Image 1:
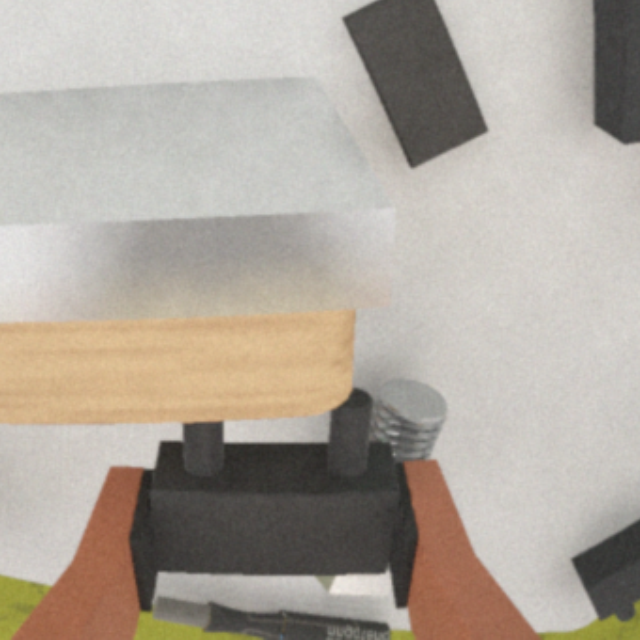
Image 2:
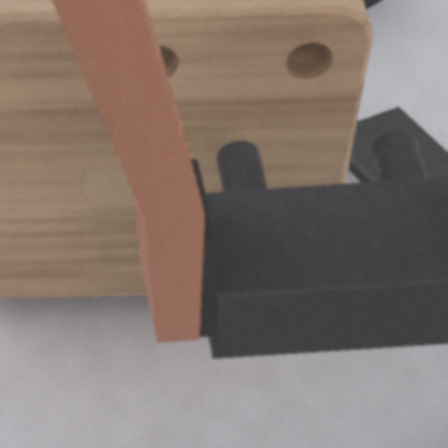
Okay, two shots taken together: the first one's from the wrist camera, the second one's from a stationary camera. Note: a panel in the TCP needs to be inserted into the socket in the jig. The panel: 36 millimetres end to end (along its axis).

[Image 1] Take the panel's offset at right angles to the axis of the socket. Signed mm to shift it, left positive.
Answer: 12.0 mm
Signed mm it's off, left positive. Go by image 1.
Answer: -12.0 mm
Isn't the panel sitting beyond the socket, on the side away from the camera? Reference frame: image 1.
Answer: Yes
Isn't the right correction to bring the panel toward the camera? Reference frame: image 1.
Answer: Yes
